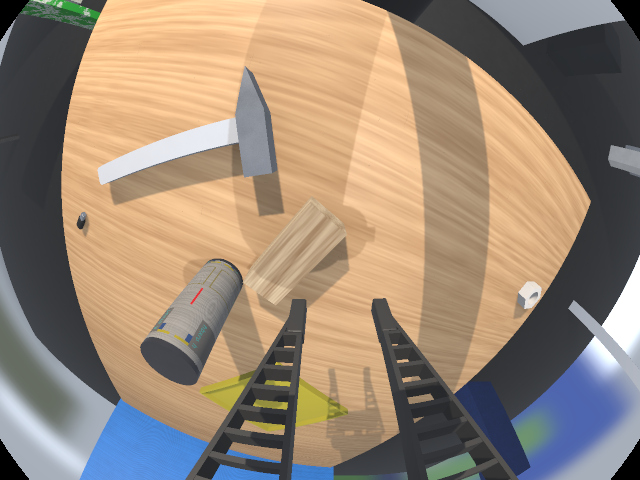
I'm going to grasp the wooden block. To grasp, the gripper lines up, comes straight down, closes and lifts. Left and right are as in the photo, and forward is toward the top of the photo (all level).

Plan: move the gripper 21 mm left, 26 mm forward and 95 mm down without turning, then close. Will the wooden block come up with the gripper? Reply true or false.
false

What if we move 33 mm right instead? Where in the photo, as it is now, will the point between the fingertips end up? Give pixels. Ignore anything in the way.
[393, 304]

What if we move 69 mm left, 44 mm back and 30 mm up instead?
[230, 380]
